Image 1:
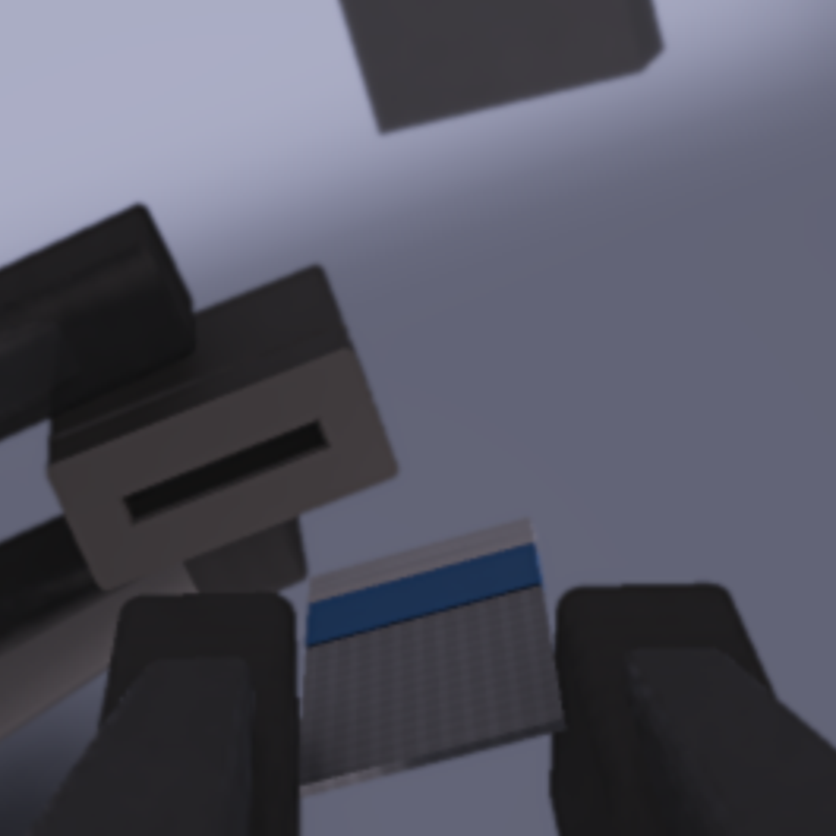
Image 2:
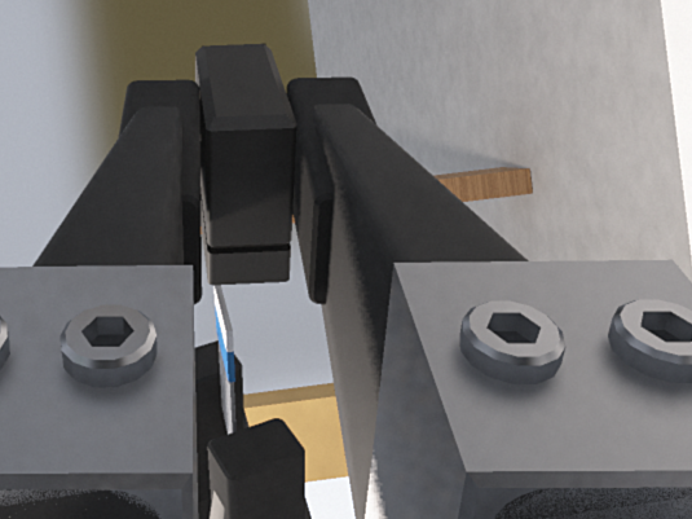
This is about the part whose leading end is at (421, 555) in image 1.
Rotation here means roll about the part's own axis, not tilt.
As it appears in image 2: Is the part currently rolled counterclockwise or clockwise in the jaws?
Clockwise
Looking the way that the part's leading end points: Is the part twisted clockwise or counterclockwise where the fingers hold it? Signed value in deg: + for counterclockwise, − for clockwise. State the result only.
16
